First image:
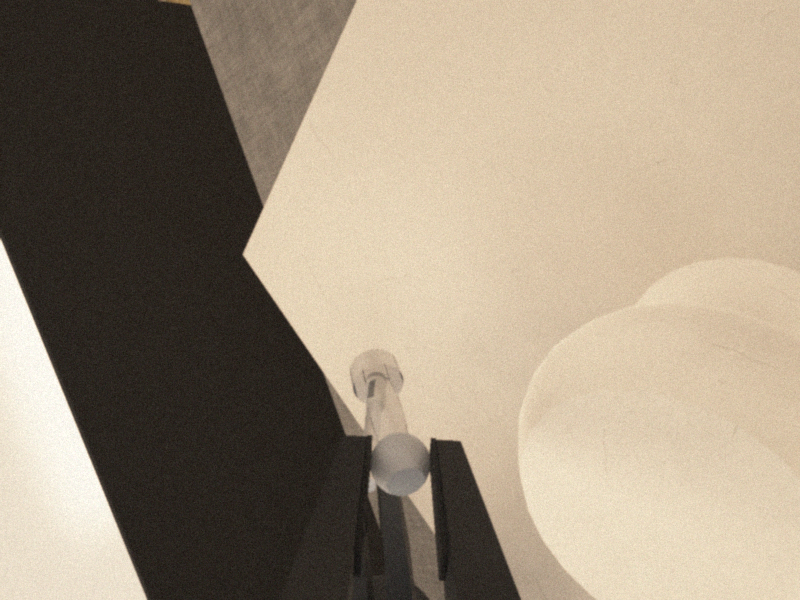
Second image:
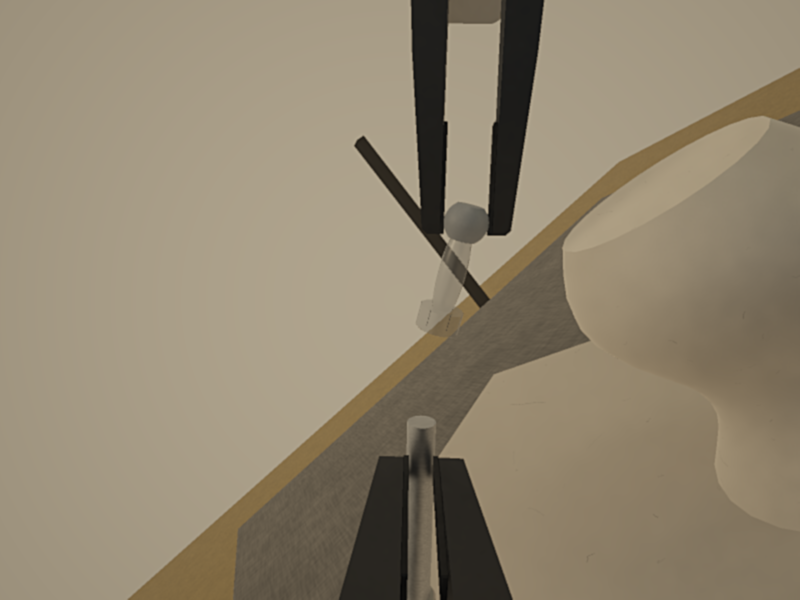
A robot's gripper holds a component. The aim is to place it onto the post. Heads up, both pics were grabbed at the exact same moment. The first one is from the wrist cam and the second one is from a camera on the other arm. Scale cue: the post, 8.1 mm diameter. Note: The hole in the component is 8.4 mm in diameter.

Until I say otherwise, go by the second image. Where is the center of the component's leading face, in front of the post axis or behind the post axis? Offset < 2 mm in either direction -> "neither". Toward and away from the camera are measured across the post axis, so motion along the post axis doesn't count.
Behind
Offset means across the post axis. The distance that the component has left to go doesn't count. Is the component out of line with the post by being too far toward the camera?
No
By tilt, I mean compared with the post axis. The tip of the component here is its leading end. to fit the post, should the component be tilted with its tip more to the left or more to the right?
right
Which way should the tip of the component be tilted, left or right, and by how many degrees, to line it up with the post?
Right, 13 degrees
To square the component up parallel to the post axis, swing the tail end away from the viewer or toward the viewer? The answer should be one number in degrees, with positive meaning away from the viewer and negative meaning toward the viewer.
6
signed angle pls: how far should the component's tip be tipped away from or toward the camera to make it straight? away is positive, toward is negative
-6°
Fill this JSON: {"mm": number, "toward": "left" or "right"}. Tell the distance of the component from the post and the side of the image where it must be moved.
{"mm": 4, "toward": "left"}
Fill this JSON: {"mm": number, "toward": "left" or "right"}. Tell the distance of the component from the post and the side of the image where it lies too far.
{"mm": 4, "toward": "right"}
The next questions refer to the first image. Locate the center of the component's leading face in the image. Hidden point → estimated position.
(374, 369)
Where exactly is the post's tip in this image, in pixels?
(366, 485)
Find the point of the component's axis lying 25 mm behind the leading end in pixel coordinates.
(387, 417)
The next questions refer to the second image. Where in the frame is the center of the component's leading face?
(436, 328)
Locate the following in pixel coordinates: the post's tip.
(421, 421)
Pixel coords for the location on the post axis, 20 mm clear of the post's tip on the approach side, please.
(423, 353)
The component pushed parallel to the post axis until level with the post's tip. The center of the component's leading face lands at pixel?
(435, 354)
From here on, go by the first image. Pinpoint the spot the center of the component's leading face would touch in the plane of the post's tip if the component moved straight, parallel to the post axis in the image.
(375, 354)
